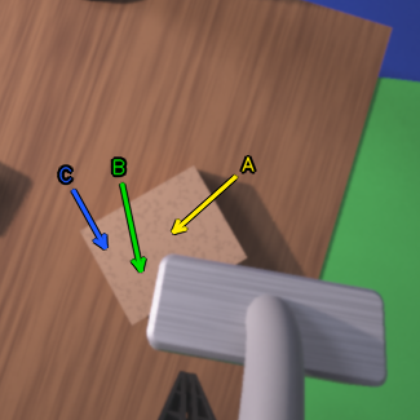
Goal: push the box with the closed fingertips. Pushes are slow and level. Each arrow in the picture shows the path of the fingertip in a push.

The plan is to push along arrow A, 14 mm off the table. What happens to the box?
It slides along with almost no turn.
